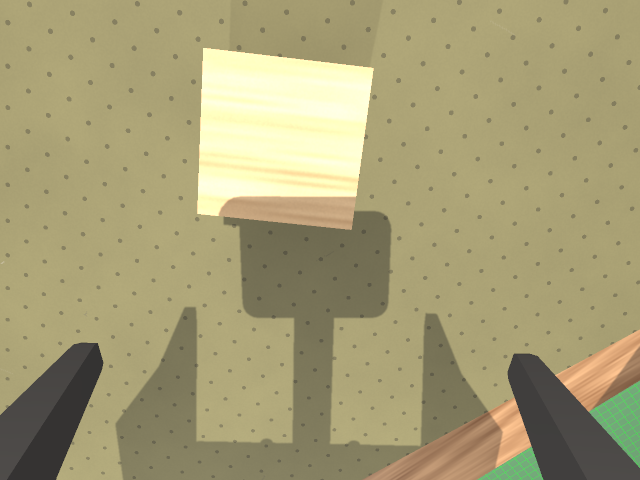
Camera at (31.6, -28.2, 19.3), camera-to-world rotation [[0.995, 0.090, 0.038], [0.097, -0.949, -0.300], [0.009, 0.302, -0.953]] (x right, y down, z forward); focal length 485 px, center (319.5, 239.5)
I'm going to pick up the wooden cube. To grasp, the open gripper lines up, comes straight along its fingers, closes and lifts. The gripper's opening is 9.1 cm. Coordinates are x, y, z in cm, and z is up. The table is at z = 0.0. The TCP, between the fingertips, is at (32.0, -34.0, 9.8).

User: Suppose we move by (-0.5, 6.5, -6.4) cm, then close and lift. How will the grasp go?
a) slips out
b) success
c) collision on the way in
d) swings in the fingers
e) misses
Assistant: b
